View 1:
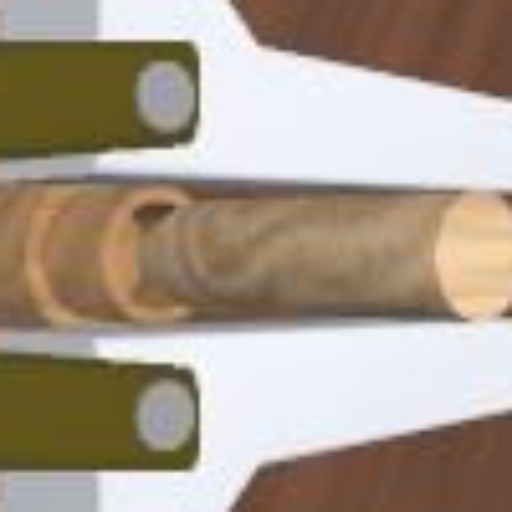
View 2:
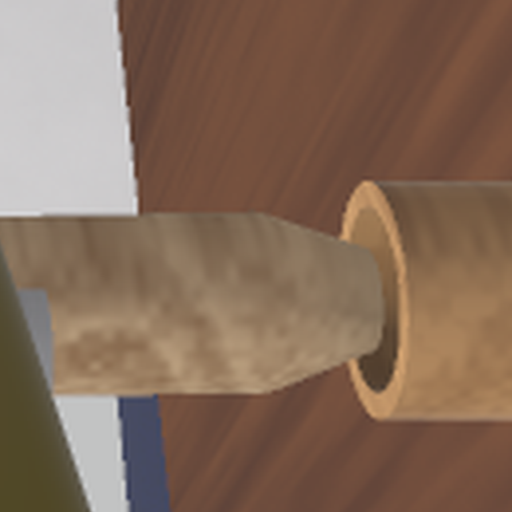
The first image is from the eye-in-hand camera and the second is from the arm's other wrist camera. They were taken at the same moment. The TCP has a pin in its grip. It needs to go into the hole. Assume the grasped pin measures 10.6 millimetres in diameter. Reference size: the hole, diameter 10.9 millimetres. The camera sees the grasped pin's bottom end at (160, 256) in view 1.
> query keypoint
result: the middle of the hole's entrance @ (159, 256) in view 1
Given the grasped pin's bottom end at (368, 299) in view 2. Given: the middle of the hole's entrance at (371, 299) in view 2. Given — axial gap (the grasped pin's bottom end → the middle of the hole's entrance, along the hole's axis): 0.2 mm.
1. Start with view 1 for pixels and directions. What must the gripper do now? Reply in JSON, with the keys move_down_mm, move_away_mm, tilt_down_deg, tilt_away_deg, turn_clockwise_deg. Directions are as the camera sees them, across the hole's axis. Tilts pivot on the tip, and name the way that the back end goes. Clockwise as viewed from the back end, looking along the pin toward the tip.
{"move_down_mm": 0.0, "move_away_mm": 0.0, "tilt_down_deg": 1, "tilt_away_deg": 0, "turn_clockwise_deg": 0}
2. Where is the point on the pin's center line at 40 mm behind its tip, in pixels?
(460, 256)
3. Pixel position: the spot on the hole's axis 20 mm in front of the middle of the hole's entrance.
(293, 259)
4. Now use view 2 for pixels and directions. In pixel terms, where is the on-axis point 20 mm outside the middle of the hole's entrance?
(34, 300)
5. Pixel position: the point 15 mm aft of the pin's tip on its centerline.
(114, 304)
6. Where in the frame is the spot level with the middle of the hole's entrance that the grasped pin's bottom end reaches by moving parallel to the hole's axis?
(371, 299)
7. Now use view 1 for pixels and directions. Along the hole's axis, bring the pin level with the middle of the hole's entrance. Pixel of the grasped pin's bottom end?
(159, 255)
